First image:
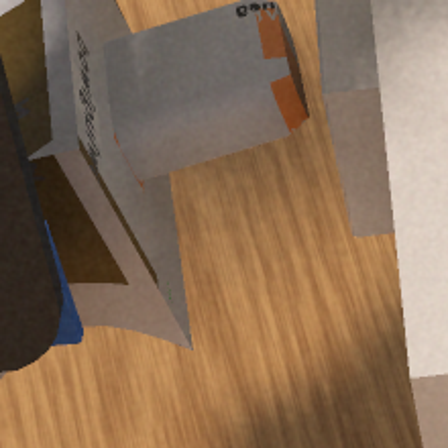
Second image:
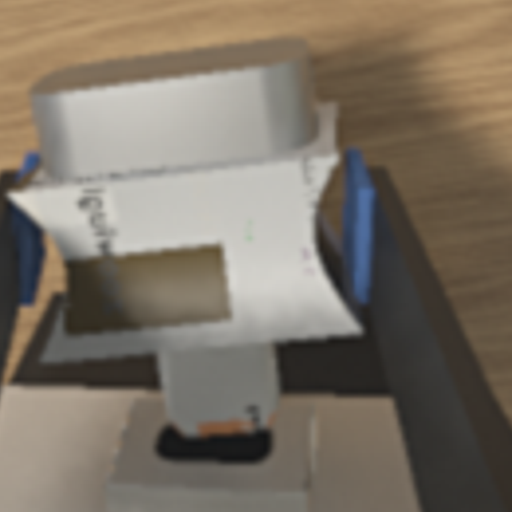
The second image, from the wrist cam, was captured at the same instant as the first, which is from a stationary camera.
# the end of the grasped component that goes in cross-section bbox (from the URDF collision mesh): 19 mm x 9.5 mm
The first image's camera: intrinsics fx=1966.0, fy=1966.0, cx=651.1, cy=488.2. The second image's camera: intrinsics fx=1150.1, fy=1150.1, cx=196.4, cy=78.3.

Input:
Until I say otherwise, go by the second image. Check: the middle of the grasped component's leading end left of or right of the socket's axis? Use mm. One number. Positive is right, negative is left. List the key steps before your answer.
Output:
Tip at (226, 420), socket at (214, 442)
Gap along the axis ≈ 4.2 mm
Pushed straight in, it lands at (228, 441)
Its miss has a component of 14.0 px right
Scale that way ≈ 5.85 px/mm
Offset = 14.0 / 5.85 = 2.4 mm
=> 2.4
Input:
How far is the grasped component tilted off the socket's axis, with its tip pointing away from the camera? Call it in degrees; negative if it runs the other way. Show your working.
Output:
Tip at (226, 420)
50 mm back along its center line: (181, 138)
If it were straight, that would be at (205, 152)
The difference has a component of 20.6 px farther from the camera
At about 2.55 px/mm, that's 20.6 / 2.55 = 8.1 mm
Its tail end leans asin(8.1 / 50) = 9° that way, so its tip points closer to the camera
=> -9
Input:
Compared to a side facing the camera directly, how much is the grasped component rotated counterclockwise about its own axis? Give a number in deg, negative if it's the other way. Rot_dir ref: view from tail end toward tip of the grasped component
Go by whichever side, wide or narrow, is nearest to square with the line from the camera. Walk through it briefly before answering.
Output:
Across its tip, its midline runs from (180, 425) to (273, 416)
Square to the camera, that would run from (180, 428) to (273, 413)
So it's rolled about 9° clockwise
=> -9
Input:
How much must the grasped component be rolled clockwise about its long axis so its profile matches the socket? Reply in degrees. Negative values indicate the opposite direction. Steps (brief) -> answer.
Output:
Across its tip, its midline runs from (180, 425) to (273, 416)
Matched to the socket, that would run from (180, 423) to (273, 418)
So it's rolled about 4° counterclockwise
=> 4
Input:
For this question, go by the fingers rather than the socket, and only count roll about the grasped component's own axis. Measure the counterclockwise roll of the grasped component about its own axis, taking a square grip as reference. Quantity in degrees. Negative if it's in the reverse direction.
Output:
-6
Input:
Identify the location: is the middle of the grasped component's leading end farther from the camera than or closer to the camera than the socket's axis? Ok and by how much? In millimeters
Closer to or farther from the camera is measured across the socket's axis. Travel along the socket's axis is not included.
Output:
0.1 mm closer
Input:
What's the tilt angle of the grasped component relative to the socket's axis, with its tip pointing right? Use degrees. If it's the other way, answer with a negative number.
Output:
4
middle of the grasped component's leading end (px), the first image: (292, 59)
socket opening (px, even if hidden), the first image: (328, 66)
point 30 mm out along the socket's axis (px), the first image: (73, 96)
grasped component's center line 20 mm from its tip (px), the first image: (132, 108)
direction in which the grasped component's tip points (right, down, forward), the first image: [0.96, -0.29, 0.01]
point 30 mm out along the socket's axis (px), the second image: (201, 289)
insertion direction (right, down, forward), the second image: [0.07, 0.93, 0.35]
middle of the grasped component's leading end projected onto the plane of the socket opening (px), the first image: (327, 55)
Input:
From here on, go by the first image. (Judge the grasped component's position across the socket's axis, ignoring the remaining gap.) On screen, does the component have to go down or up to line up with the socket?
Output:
Down
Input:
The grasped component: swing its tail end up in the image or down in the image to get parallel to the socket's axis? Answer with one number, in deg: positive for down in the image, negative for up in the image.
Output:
-10
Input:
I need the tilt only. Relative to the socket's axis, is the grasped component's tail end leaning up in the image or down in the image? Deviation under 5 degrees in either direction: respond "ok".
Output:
down
